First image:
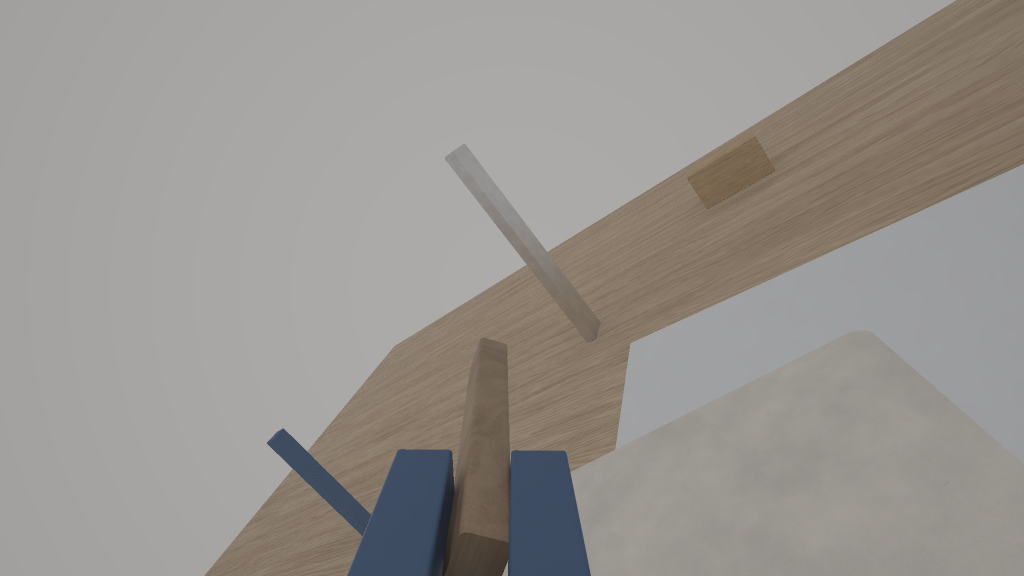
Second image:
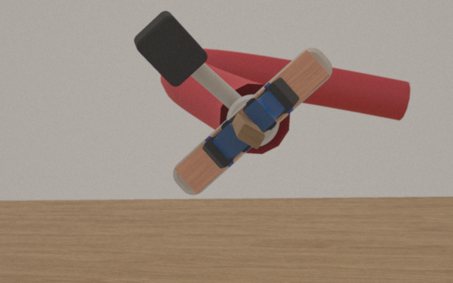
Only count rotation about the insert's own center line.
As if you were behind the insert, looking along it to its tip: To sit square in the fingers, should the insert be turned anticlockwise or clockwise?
Anticlockwise
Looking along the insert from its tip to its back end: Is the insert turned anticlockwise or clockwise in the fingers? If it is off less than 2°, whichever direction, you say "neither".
Anticlockwise
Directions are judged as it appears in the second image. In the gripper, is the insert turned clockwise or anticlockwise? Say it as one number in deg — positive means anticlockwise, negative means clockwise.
18
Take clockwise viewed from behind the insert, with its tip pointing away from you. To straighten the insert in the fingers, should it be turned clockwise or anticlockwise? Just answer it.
Anticlockwise
